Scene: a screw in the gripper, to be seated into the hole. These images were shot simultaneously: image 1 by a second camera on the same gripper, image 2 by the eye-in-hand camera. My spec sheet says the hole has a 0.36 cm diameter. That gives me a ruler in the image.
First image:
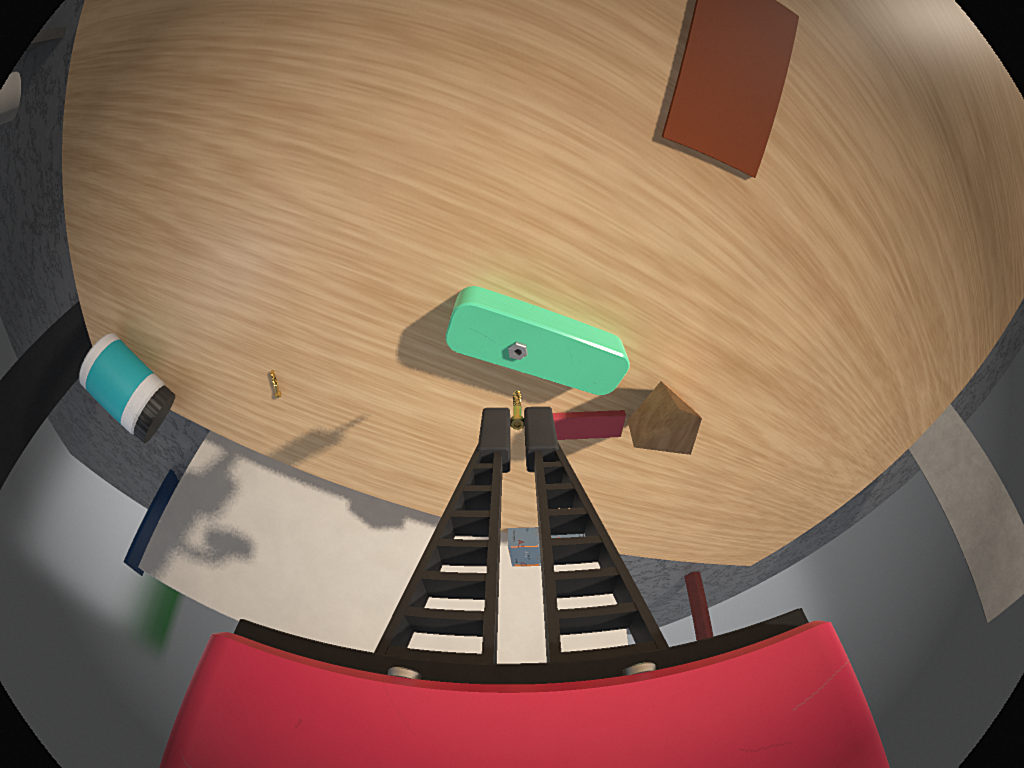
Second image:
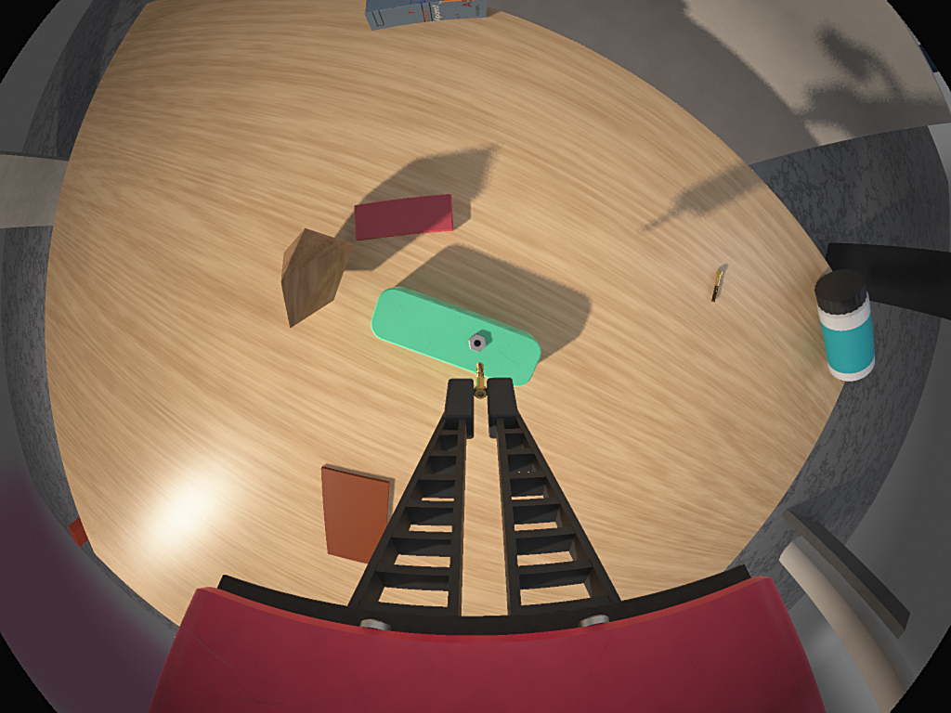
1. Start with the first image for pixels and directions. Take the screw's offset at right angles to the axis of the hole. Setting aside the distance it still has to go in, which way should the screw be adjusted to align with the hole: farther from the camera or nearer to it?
Farther
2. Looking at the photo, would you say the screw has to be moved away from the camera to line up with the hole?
Yes
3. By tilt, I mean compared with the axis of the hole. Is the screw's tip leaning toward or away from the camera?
It's leaning away from the camera.
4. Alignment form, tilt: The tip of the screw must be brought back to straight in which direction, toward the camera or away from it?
The tip must be brought back 13° toward the camera.
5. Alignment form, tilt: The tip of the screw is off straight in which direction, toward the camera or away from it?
The tip is off straight by 13° away from the camera.
